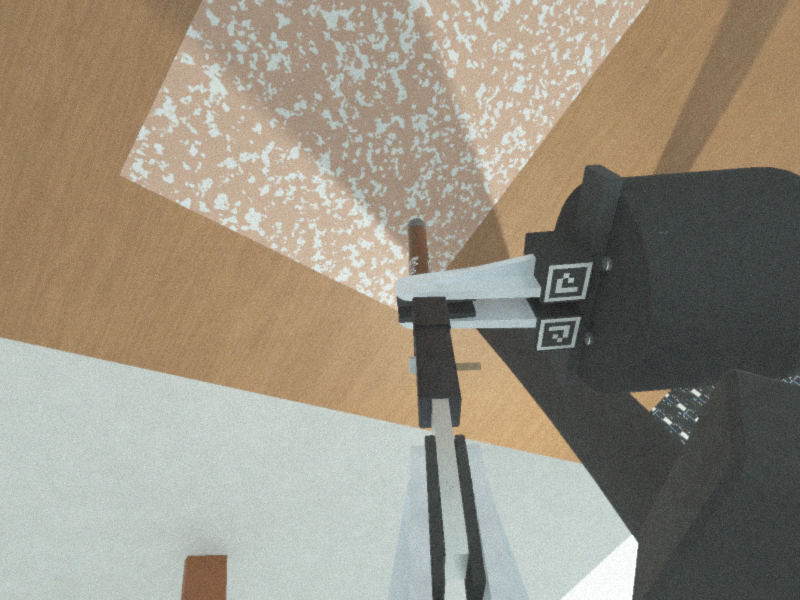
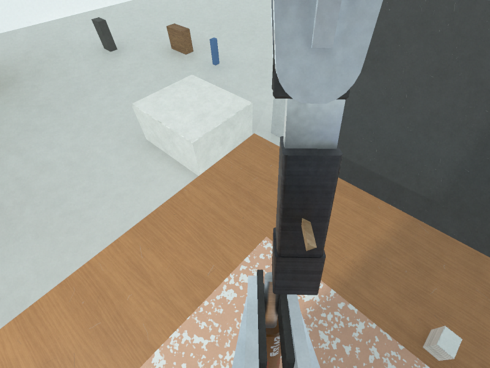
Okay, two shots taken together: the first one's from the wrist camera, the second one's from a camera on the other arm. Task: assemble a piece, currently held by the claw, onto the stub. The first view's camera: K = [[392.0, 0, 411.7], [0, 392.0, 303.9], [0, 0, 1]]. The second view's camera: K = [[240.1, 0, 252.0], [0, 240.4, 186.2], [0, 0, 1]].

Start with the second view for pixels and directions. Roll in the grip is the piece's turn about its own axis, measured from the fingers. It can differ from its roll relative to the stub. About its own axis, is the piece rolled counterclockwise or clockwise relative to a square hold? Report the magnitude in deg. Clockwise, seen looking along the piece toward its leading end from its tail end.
0 degrees
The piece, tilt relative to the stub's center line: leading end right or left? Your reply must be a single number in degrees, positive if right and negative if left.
1
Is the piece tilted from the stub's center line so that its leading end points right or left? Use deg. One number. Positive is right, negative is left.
1
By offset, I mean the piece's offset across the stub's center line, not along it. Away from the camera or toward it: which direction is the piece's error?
Toward the camera.
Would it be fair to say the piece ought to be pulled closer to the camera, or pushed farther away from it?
pushed
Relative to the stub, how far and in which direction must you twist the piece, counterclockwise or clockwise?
Twist it 2° counterclockwise.
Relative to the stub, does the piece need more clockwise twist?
No.
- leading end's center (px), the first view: [428, 312]
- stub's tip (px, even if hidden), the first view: [422, 322]
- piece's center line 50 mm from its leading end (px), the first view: [441, 429]
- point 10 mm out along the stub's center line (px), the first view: [423, 339]
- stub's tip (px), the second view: [272, 276]
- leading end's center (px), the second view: [293, 278]
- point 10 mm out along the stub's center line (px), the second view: [274, 255]
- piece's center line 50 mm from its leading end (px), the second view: [311, 121]
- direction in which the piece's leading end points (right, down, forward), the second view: [0.02, 0.85, 0.53]
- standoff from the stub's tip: 0.2 cm
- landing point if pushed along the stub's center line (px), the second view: [292, 283]
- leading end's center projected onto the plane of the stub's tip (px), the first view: [428, 308]
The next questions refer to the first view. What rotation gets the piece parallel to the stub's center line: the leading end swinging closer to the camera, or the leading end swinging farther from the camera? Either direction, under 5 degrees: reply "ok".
ok
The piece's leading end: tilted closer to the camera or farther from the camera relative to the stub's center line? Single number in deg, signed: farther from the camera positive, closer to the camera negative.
-1
